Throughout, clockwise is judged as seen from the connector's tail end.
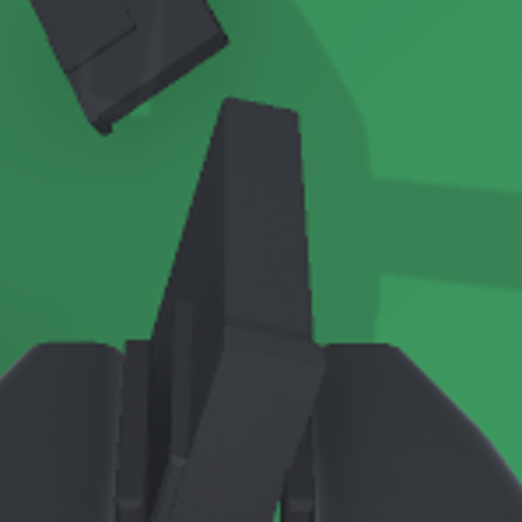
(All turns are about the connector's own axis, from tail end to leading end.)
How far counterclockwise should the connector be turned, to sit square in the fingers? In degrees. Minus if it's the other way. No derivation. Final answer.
+14
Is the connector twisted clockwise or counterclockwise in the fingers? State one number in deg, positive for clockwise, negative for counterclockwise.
+14
